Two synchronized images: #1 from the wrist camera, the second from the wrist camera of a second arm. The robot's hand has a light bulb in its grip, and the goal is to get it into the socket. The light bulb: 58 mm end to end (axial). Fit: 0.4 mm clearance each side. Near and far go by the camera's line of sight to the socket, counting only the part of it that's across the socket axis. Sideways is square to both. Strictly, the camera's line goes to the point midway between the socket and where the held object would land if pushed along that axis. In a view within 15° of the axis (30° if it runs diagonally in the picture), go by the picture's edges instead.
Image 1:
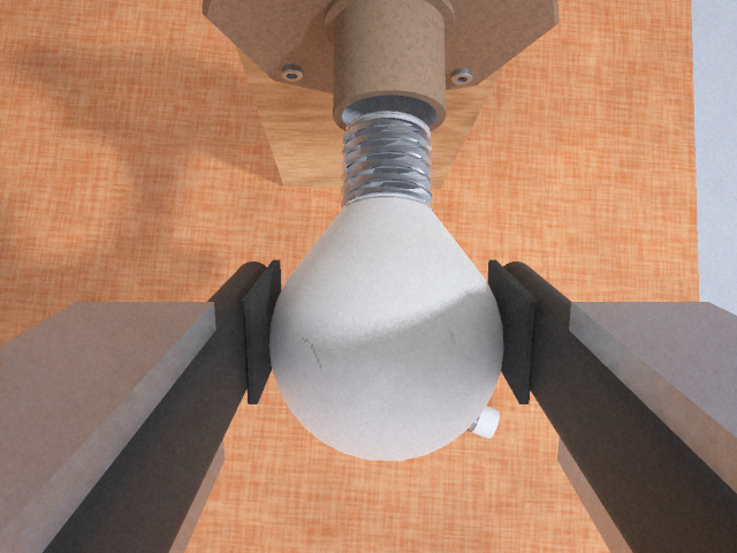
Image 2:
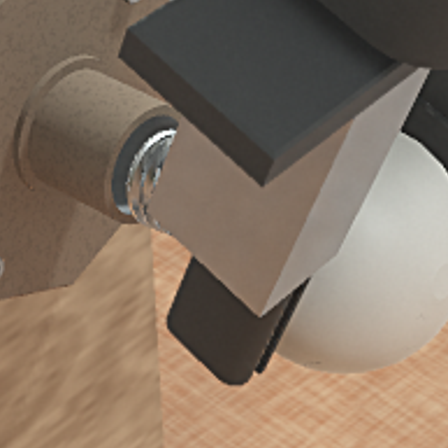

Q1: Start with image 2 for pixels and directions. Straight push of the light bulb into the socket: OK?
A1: Not yet. Swing the light bulb's tail end 5° down in the image and 6° away from the camera, pivoting on its leading end. Move the light bulb 1 mm up in the image. Then push it straight in.
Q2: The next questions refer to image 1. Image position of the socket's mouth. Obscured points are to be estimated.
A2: (389, 117)
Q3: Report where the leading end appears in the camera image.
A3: (387, 134)
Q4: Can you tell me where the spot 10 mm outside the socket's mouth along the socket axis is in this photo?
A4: (389, 168)
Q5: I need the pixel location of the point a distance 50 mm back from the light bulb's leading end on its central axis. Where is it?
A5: (385, 405)
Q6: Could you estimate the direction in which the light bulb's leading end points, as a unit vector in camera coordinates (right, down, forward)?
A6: [0.02, -0.96, 0.29]
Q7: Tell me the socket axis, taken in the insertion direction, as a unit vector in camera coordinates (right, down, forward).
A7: [0.00, -0.99, 0.16]
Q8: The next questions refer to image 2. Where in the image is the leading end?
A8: (159, 177)
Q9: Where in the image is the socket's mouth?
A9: (148, 165)
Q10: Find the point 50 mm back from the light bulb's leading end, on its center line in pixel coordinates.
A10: (398, 264)
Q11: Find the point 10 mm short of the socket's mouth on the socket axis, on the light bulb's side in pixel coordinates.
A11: (193, 187)
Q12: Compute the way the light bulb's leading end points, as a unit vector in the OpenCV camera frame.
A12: [-0.70, -0.18, 0.68]
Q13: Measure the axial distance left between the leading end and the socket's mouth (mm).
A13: 3 mm
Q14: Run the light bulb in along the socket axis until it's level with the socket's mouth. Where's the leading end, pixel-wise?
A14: (147, 171)
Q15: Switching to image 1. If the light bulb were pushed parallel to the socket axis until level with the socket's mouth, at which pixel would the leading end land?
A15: (387, 119)
